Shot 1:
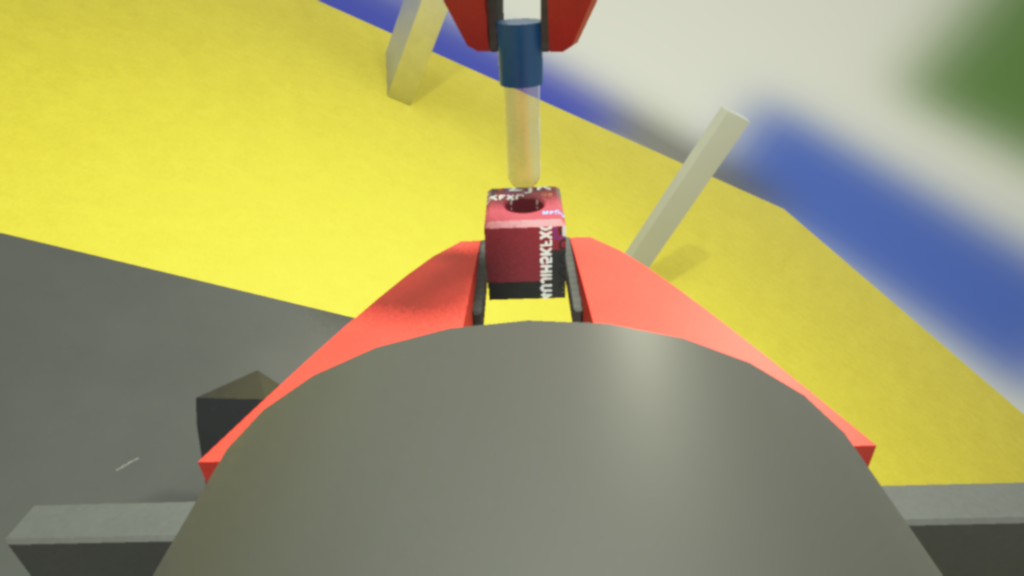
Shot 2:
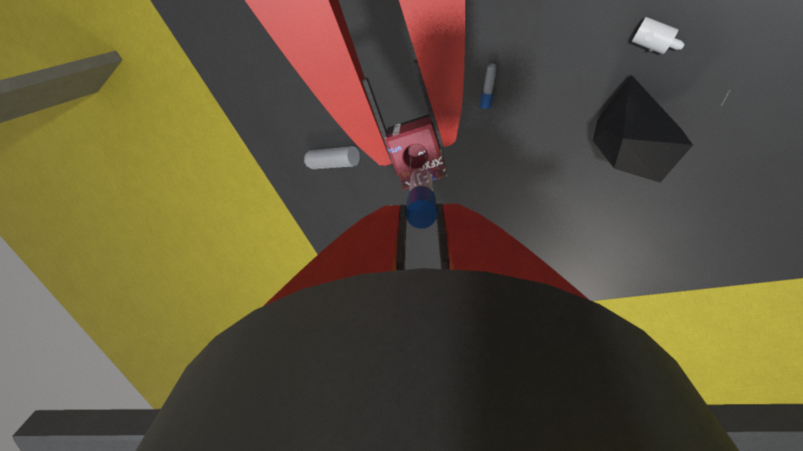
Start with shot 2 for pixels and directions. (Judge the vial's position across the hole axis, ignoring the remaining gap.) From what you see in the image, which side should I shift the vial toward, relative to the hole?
The left
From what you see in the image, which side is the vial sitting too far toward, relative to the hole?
The right
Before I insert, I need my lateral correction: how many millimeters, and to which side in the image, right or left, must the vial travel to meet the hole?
2 mm, left
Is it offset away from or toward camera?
Away
